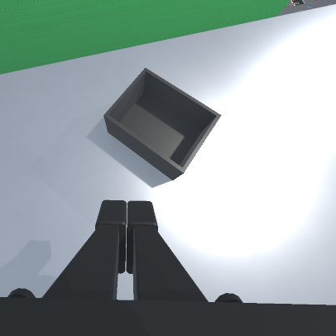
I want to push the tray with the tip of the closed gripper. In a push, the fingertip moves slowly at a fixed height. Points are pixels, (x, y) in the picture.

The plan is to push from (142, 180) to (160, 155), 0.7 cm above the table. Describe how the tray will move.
It slides, and turns counterclockwise by about 15° (seen from above).
